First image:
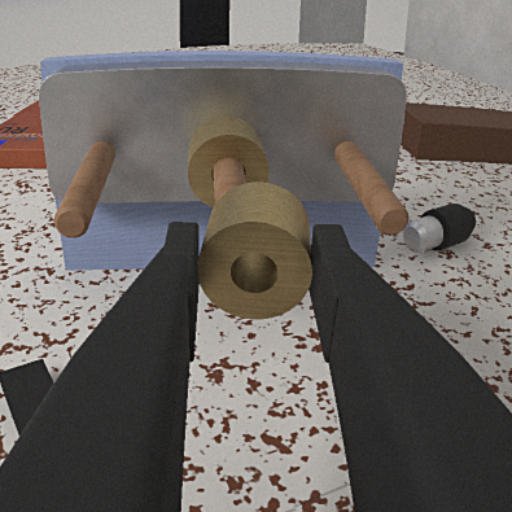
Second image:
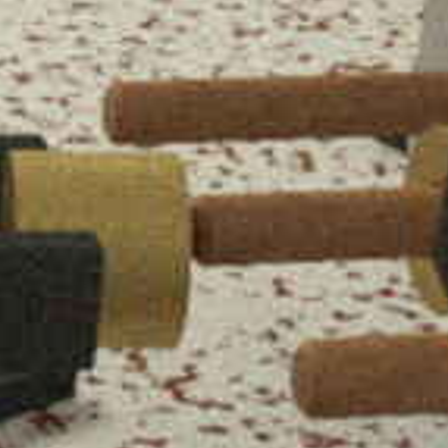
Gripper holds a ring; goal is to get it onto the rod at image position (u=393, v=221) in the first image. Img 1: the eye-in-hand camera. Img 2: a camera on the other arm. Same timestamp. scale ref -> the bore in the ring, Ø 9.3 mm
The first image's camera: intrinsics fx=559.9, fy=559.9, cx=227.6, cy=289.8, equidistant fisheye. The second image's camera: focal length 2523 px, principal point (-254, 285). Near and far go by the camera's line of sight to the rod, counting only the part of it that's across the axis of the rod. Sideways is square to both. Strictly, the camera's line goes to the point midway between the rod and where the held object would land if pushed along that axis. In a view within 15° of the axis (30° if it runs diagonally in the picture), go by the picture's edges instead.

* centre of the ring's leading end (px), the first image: (259, 227)
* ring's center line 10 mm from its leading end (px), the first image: (256, 250)
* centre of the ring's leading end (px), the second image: (176, 250)
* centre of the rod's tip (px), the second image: (300, 379)
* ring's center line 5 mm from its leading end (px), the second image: (131, 250)
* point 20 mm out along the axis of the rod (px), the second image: (110, 389)
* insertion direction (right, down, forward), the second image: [0.99, -0.04, 0.12]
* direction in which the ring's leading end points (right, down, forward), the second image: [1.00, 0.01, -0.01]
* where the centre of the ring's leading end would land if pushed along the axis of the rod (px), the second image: (206, 249)
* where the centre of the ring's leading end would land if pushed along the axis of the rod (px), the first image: (257, 220)
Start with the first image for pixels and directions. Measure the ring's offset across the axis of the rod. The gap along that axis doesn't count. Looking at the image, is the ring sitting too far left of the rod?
Yes
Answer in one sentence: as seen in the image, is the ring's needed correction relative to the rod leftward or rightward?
Its needed correction is rightward.
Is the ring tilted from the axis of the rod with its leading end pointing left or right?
right
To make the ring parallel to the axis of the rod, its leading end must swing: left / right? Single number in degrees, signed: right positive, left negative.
-8
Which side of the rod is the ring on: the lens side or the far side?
the lens side
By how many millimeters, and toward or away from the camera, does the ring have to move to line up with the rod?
15 mm away from the camera.
